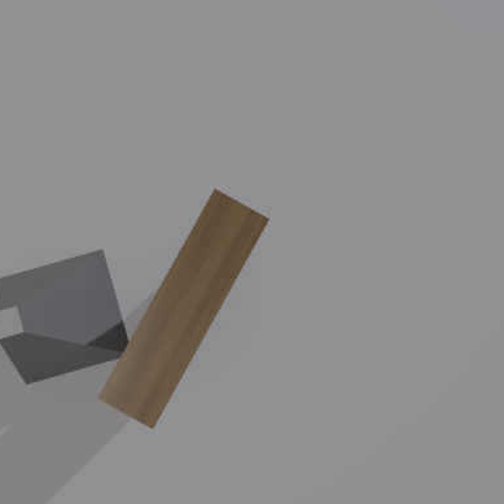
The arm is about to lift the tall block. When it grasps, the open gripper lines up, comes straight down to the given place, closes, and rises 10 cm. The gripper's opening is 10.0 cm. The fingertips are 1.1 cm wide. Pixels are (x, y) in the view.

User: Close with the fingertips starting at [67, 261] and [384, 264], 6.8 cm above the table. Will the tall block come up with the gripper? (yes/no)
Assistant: yes
